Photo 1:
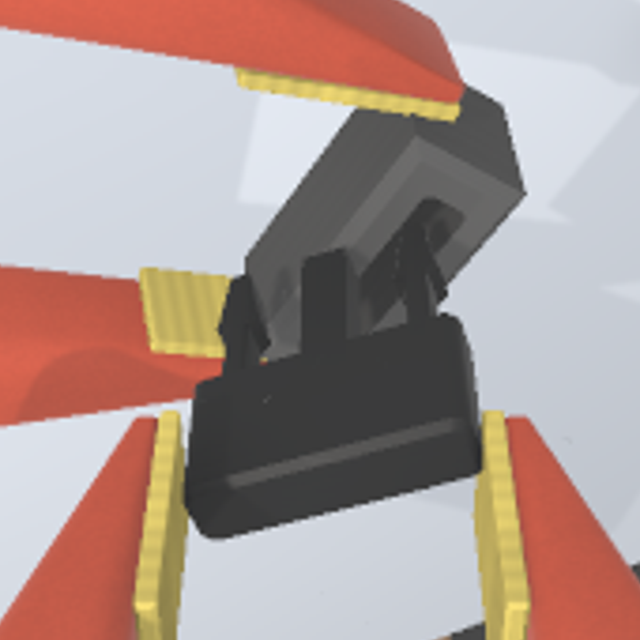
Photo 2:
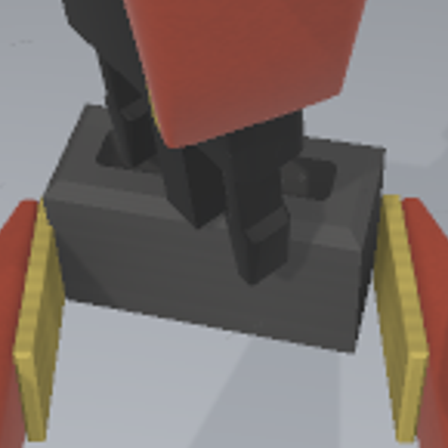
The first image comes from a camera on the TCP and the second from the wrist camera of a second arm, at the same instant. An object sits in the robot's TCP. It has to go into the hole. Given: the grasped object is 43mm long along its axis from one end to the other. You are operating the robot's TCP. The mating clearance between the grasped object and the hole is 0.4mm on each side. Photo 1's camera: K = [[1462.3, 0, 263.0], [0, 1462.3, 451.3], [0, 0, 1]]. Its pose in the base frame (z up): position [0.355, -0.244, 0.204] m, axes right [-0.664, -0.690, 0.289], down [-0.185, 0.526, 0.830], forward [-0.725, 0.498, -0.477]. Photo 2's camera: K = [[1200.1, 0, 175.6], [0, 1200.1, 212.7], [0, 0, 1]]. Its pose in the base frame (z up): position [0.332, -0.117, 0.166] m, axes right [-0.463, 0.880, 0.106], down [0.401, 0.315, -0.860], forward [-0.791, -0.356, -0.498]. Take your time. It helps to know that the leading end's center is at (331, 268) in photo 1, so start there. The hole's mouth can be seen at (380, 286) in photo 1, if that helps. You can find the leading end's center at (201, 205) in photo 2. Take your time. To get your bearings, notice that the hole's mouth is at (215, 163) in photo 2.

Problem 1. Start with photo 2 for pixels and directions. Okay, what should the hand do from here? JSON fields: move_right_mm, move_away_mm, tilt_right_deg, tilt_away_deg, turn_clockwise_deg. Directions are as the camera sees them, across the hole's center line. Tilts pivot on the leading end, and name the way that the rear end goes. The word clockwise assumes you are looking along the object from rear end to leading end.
{"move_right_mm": 2.0, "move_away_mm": 7.5, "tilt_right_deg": 3, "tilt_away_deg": 4, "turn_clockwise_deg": -38}

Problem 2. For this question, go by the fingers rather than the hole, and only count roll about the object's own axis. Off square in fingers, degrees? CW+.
-19.1°

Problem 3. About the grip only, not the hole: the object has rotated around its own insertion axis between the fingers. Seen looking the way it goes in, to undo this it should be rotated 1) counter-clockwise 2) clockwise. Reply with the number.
2
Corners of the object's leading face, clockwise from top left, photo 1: (229, 278), (421, 221), (434, 257), (245, 313)
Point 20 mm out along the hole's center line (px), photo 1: (393, 385)
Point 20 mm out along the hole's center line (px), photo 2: (206, 44)
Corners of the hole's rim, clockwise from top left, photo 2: (109, 127), (339, 162), (328, 202), (93, 164)
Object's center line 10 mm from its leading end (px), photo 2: (192, 153)
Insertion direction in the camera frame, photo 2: [0.07, 0.65, 0.76]
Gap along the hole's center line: 1 mm
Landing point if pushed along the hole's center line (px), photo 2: (202, 209)
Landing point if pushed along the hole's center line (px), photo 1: (330, 264)

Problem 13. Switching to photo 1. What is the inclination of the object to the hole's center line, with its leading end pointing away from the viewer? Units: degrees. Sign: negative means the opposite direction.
4.4

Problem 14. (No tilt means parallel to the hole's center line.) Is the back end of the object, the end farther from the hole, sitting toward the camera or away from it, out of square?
Toward the camera
